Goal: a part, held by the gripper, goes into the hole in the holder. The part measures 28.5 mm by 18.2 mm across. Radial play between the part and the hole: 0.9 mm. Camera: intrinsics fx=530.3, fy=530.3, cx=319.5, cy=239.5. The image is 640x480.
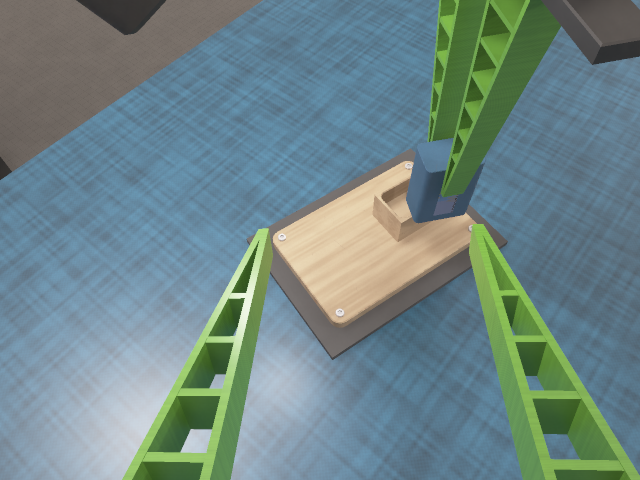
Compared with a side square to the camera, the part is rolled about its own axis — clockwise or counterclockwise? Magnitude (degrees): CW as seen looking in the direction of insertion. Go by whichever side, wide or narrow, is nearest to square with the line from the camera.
counterclockwise, 32°
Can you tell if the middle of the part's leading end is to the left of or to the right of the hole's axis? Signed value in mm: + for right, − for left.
14
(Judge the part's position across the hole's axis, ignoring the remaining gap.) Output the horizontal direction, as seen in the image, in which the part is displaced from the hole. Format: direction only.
right
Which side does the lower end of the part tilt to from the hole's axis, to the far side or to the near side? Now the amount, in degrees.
0°
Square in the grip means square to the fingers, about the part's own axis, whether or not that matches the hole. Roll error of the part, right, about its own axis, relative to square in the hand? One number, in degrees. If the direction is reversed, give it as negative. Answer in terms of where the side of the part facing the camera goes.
-1
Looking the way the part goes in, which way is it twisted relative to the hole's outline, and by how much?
Clockwise, 22°
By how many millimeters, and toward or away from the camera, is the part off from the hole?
10 mm toward the camera.
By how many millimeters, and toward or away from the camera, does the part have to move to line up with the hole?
10 mm away from the camera.
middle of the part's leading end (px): [435, 205]
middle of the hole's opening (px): [411, 194]
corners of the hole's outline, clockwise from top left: [379, 195], [421, 171], [444, 193], [401, 219]
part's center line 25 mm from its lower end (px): [444, 175]
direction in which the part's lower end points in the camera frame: [0.01, 0.53, 0.85]
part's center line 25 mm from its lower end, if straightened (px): [444, 175]
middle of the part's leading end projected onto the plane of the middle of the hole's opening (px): [433, 213]
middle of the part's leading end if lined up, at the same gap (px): [413, 186]
